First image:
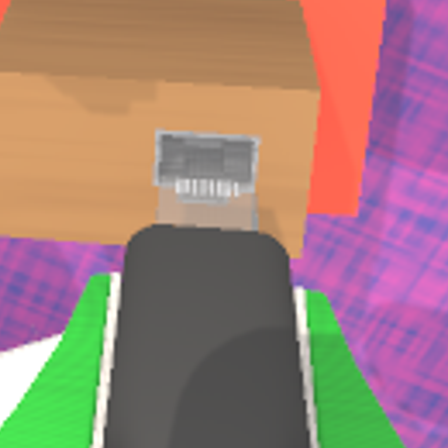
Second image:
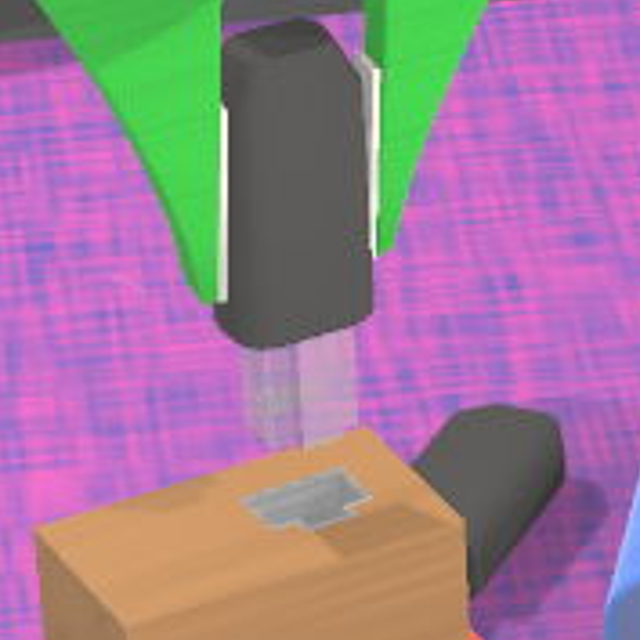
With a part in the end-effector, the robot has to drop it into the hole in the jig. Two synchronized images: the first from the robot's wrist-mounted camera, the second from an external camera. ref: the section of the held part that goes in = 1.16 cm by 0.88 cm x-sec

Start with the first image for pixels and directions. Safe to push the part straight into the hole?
Yes. It's lined up and straight, so slide it straight in.
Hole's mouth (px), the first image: [205, 161]
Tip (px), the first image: [205, 201]
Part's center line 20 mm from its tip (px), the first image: [205, 295]
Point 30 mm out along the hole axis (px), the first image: [205, 293]
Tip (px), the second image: [301, 425]
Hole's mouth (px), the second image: [306, 499]
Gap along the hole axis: 10.3 mm
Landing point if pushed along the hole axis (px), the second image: [306, 499]
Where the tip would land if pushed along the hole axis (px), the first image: [205, 162]

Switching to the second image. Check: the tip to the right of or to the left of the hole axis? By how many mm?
0.0 mm
